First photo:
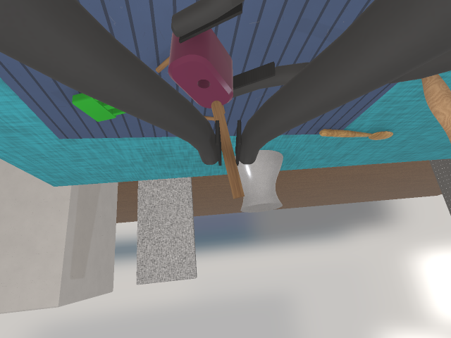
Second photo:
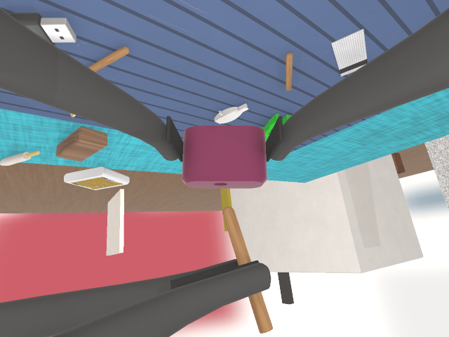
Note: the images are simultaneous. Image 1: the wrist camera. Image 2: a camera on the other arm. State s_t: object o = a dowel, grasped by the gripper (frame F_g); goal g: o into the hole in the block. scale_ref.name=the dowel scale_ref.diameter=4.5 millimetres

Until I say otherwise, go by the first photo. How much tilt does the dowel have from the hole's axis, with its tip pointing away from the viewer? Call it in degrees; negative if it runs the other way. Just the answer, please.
-12
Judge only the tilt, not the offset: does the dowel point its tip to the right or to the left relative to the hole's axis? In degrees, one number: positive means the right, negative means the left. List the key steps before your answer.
Tip at (215, 101)
30 mm back along its center line: (232, 169)
If it were straight, that would be at (214, 166)
The difference has a component of 18.8 px to the right
At about 2.59 px/mm, that's 18.8 / 2.59 = 7.3 mm
Its rear end leans asin(7.3 / 30) = 14° that way, so its tip points to the left
Answer: -14
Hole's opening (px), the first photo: (203, 83)
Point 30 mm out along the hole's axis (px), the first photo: (201, 144)
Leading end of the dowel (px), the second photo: (226, 206)
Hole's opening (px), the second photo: (220, 184)
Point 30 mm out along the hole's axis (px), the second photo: (220, 265)
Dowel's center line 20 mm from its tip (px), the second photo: (244, 261)
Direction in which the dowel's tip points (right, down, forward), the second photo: [-0.30, -0.90, 0.33]
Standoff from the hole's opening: 9.4 mm
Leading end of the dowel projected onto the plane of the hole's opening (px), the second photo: (226, 181)
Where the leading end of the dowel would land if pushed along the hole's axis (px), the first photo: (215, 83)
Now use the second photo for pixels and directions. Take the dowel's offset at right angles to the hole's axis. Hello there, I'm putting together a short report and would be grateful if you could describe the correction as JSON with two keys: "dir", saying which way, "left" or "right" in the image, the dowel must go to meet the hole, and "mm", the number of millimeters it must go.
{"dir": "left", "mm": 2.4}
